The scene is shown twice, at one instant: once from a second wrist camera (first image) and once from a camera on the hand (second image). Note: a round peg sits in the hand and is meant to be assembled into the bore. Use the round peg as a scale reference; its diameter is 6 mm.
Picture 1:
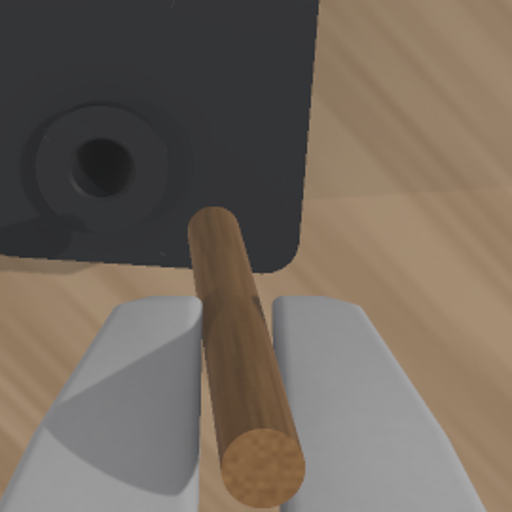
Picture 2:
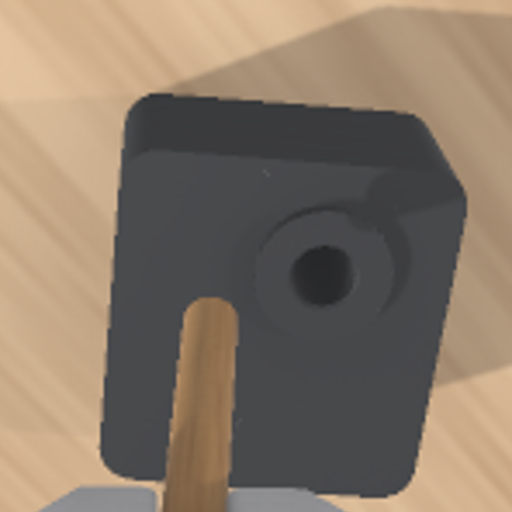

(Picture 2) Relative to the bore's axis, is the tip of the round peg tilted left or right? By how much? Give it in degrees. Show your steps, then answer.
Tip at (210, 320)
30 mm back along its center line: (196, 480)
If it were straight, that would be at (220, 451)
The difference has a component of 28.8 px left
At about 10.65 px/mm, that's 28.8 / 10.65 = 2.7 mm
Its back end leans asin(2.7 / 30) = 5° that way, so its tip points right
So: 5° right

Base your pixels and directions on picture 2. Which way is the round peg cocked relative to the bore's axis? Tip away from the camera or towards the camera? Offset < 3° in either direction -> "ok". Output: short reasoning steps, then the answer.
Tip at (210, 320)
30 mm back along its center line: (196, 480)
If it were straight, that would be at (220, 451)
The difference has a component of 26.4 px away from the camera
At about 9.25 px/mm, that's 26.4 / 9.25 = 2.9 mm
Its back end leans asin(2.9 / 30) = 6° that way, so its tip points towards the camera
So: towards

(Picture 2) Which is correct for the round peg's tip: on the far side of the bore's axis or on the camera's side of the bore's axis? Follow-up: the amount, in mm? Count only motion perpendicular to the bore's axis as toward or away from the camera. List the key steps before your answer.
Picture 2: tip at (210, 320), bore at (323, 277)
Picture 1: tip at (213, 231), bore at (101, 169)
Let g be the gap along the axis, d the offset away from picture 2's camera, and s the offset to the right in picture 2
s ≈ -13.8 mm
In picture 2 it looks 1.2 mm out along the axis: 0.39 g + 0.91 d + 0.09 s = 1.2
In picture 1 it looks 3.6 mm out along the axis: 0.35 g - 0.83 d + 0.44 s = 3.6
Solving: g = 16.9 mm, d = -4.5 mm
So: 4.5 mm to the camera's side
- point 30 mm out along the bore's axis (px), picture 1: (76, 264)
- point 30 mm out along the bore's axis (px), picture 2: (352, 387)
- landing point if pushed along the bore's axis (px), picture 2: (206, 264)
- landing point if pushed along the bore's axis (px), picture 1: (215, 181)
